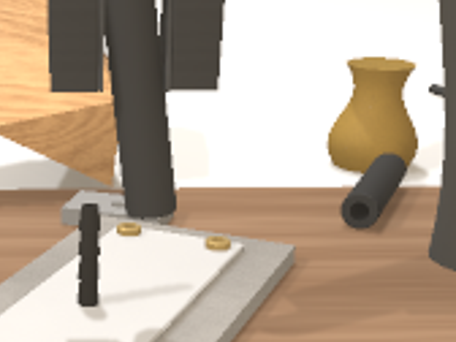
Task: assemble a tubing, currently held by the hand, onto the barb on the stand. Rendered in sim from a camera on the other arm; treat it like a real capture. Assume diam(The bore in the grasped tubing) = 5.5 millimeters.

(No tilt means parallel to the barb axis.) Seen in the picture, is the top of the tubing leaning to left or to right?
left
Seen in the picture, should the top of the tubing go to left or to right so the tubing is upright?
right
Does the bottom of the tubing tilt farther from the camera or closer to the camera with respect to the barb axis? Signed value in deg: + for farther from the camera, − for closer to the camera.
-2.9
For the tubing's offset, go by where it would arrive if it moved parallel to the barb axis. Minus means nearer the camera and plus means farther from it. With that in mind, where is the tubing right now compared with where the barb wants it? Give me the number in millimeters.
-10 mm
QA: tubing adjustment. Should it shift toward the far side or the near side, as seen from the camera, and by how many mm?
Far side, 10 mm
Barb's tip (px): (90, 205)
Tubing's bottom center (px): (151, 212)
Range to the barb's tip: 25.0 cm
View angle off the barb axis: 71.8°
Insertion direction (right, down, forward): [0.01, 0.93, 0.37]
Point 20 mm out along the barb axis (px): (91, 117)
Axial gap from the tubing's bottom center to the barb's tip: 2 mm
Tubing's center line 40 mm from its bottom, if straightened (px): (159, 21)
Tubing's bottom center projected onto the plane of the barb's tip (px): (151, 221)
